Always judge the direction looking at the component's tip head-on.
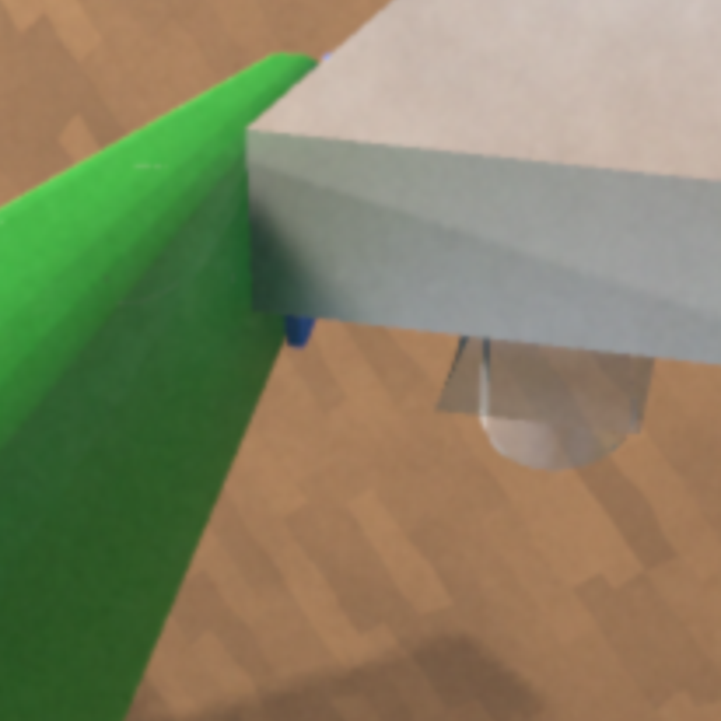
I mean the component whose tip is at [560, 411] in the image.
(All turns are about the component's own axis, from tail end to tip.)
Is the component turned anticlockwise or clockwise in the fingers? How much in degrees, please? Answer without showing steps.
7 degrees anticlockwise
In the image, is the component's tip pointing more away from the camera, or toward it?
away
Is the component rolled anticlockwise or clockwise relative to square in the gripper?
anticlockwise
